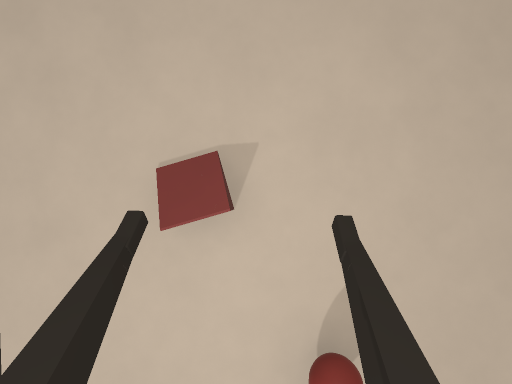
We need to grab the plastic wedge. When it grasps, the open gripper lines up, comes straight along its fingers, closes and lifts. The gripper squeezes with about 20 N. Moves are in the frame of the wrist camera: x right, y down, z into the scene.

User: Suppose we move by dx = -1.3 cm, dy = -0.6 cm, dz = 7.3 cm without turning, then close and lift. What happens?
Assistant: The fingers miss it, and close on air.

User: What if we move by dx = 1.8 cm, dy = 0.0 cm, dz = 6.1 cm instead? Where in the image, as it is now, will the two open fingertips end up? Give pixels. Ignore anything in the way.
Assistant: [207, 208] and [332, 211]

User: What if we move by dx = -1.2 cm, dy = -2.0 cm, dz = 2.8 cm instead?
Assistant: [146, 177] and [297, 180]

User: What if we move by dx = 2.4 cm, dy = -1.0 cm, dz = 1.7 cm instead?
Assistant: [203, 196] and [368, 199]
